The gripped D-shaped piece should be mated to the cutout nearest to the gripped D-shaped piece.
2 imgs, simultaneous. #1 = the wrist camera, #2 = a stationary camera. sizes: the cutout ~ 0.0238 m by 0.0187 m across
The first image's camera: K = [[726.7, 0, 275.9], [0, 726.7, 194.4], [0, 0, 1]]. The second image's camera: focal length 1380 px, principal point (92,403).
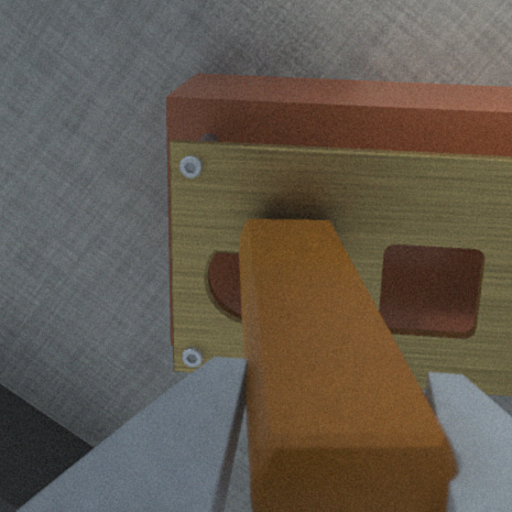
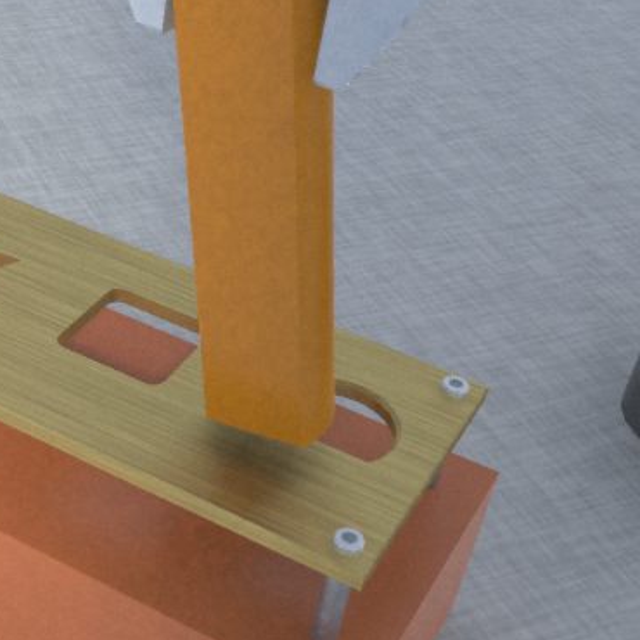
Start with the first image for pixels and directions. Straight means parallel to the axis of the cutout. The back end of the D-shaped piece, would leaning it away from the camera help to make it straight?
Yes

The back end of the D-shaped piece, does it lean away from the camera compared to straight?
No

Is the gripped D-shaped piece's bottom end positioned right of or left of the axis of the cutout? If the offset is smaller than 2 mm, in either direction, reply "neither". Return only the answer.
Right

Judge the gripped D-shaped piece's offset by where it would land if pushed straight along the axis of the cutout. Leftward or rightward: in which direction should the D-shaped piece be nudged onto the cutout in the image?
Leftward

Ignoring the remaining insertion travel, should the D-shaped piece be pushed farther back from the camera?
Yes.

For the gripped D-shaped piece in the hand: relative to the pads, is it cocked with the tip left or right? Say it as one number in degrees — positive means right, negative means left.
-9

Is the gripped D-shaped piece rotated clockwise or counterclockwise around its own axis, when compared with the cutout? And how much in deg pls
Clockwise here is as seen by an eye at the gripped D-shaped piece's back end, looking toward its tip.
0 deg

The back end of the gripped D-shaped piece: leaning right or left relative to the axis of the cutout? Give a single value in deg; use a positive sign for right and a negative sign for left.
7

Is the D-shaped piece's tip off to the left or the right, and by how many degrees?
The left, 7°
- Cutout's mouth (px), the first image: (253,280)
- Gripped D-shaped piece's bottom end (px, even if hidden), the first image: (287,245)
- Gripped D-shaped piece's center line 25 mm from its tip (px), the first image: (296,279)
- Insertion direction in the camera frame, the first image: [0.09, -0.31, 0.95]
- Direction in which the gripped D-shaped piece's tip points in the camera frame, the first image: [-0.06, -0.21, 0.97]
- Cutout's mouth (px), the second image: (334,419)
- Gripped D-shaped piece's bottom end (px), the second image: (269,414)
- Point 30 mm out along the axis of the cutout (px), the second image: (365,291)
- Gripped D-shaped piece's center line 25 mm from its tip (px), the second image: (265,306)
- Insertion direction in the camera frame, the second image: [-0.07, 0.77, 0.64]
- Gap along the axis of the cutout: 5.3 mm
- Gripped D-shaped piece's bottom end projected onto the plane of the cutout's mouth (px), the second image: (265,436)
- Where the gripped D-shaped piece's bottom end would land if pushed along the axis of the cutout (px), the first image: (289,237)

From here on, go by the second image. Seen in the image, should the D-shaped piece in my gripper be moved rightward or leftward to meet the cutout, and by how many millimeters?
Rightward, 12.0 mm
